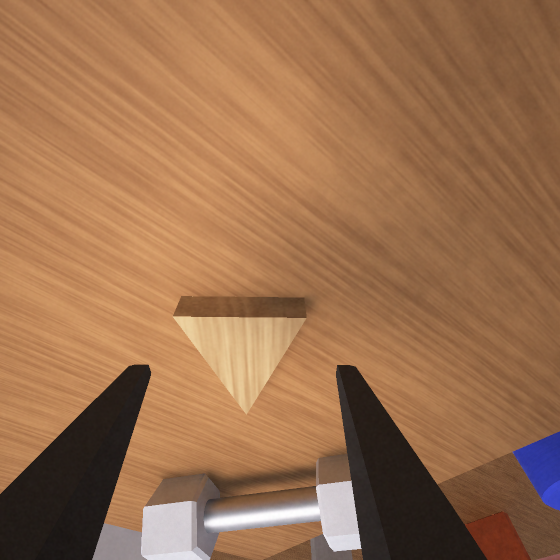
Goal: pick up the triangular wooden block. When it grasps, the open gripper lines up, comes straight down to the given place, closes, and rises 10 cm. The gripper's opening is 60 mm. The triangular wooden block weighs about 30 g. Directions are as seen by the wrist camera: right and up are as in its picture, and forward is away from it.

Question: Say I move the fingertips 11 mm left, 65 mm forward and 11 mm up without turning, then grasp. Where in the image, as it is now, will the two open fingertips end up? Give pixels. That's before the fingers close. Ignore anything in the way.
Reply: (181, 313) and (294, 313)

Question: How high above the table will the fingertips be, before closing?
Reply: 12 mm

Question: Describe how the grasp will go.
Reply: A finger hits the triangular wooden block on the way in.
